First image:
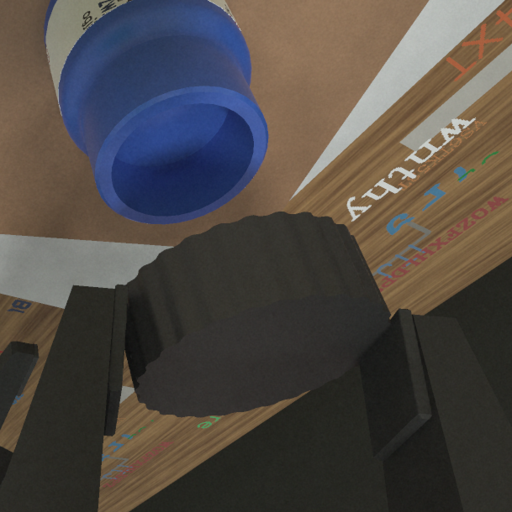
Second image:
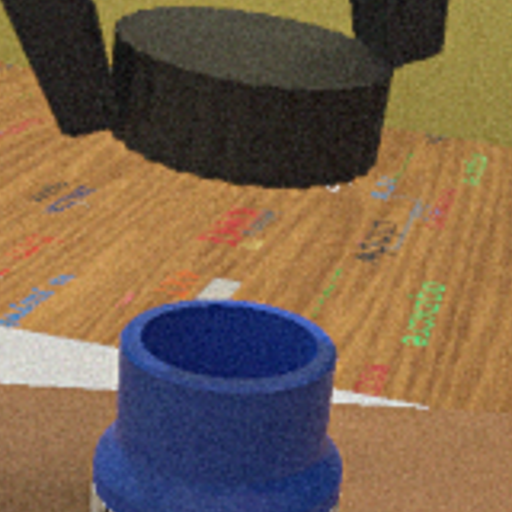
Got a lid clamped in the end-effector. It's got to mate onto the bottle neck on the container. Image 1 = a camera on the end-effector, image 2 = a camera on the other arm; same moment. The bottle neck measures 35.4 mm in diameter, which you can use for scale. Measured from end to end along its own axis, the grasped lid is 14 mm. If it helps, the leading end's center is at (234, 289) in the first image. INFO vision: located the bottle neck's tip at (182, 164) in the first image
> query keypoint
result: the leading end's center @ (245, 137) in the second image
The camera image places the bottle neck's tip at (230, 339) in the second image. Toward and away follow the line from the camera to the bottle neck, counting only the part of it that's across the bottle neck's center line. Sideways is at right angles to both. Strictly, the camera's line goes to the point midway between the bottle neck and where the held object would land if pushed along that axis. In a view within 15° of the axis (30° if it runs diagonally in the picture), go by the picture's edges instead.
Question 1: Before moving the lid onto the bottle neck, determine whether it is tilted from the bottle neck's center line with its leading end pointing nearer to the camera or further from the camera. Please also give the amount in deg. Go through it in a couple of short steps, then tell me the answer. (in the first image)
If it were straight, the lid would be seen about 56° from end-on
It's seen about 62° from end-on
Its back end leans 62 - 56 = 6° further from the camera, so its leading end points nearer to the camera
Final answer: Nearer, 6°
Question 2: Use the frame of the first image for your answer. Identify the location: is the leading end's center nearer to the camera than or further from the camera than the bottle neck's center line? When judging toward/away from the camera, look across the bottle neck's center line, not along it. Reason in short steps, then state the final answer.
The first image: leading end at (234, 289), bottle neck at (182, 164)
The second image: leading end at (245, 137), bottle neck at (230, 339)
Let g be the gap along the axis, d the offset away from the first image's camera, and s the offset to the right in the first image
s ≈ 0.8 mm
In the first image it looks 22.8 mm out along the axis: 0.71 g + 0.7 d = 22.8
In the second image it looks 31.1 mm out along the axis: 0.91 g - 0.32 d + 0.27 s = 31.1
Solving: g = 33.5 mm, d = -1.4 mm
Final answer: Nearer
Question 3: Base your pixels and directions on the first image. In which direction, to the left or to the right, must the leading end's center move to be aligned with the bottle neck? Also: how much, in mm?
Left, 0.8 mm
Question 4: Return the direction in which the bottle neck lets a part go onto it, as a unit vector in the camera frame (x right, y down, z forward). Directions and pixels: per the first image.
[-0.18, -0.81, 0.57]
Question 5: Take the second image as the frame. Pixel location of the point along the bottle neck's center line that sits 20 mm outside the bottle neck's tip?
(240, 223)
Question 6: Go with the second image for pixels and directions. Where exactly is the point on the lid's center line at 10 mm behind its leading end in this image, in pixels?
(253, 73)
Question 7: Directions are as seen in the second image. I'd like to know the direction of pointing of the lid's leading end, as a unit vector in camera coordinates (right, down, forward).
[-0.18, 0.87, 0.45]
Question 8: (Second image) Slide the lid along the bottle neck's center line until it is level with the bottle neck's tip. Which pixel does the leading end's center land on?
(228, 335)
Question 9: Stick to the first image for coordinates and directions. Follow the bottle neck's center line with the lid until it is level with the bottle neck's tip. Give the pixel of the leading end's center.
(184, 158)
